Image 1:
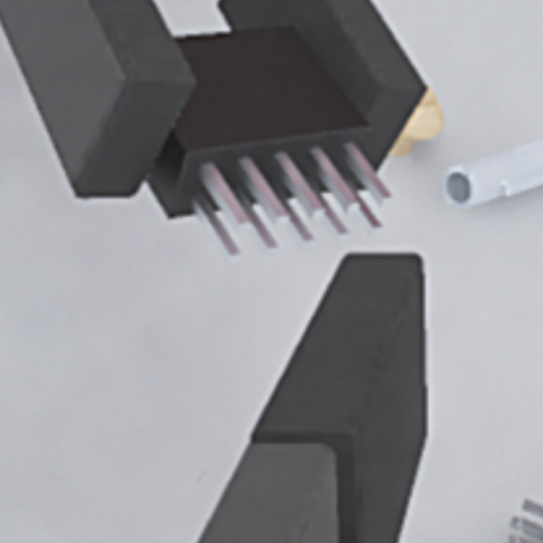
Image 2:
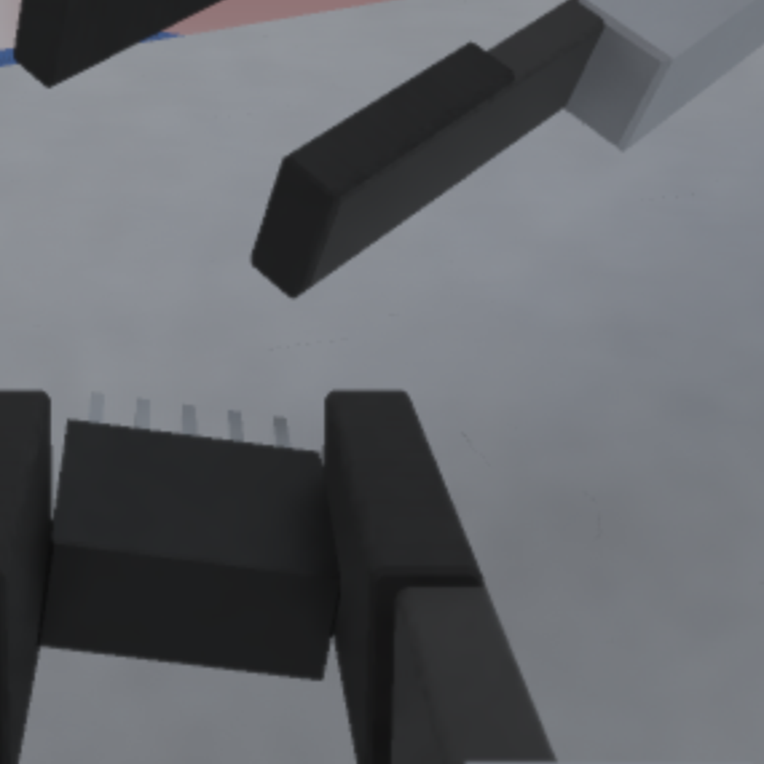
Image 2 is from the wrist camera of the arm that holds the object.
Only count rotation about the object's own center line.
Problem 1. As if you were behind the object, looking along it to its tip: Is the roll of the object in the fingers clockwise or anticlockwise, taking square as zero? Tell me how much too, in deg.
Clockwise, 9 degrees
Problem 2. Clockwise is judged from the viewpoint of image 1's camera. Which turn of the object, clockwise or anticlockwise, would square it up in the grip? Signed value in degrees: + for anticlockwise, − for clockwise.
-9
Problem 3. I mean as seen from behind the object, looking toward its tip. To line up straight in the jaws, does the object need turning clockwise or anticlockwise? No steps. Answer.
Anticlockwise
